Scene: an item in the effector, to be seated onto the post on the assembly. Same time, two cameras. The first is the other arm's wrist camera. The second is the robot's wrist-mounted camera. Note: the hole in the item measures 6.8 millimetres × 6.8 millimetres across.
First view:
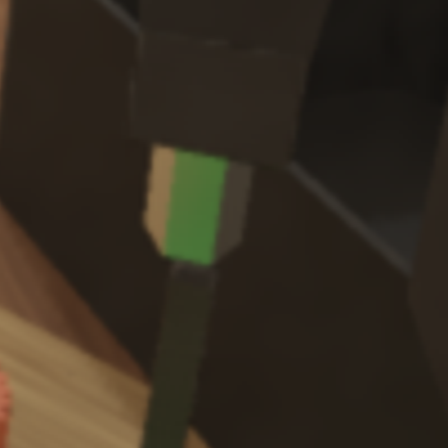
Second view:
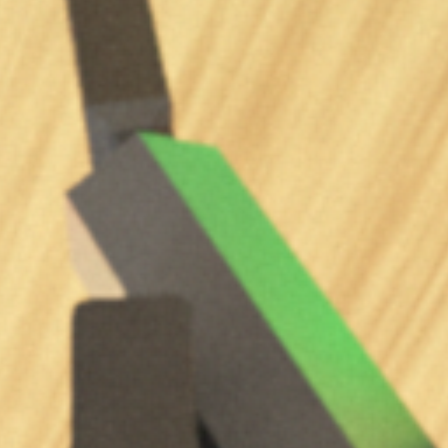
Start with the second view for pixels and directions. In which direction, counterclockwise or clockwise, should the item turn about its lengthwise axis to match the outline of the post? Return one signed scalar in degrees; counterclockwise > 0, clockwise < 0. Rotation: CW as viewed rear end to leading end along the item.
0
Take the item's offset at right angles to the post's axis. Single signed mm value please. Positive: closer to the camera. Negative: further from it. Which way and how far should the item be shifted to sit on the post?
1.2
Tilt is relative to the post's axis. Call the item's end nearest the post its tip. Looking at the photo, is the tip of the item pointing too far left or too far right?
It's pointing too far left.
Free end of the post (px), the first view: (195, 265)
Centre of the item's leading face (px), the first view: (192, 234)
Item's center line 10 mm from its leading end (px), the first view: (199, 182)
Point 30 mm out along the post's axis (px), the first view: (229, 78)
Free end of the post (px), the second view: (133, 147)
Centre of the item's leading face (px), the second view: (141, 202)
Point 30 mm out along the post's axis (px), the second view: (188, 444)
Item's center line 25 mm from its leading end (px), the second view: (296, 438)
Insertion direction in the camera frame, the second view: [-0.05, -0.62, 0.78]
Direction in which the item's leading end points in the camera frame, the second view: [-0.33, -0.58, 0.75]
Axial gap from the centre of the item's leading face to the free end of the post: 4.9 mm
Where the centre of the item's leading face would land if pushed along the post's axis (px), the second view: (133, 160)
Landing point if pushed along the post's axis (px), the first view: (187, 263)
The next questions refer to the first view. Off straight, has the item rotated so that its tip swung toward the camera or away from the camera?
Away from the camera
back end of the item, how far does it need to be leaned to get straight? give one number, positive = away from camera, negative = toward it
+16°
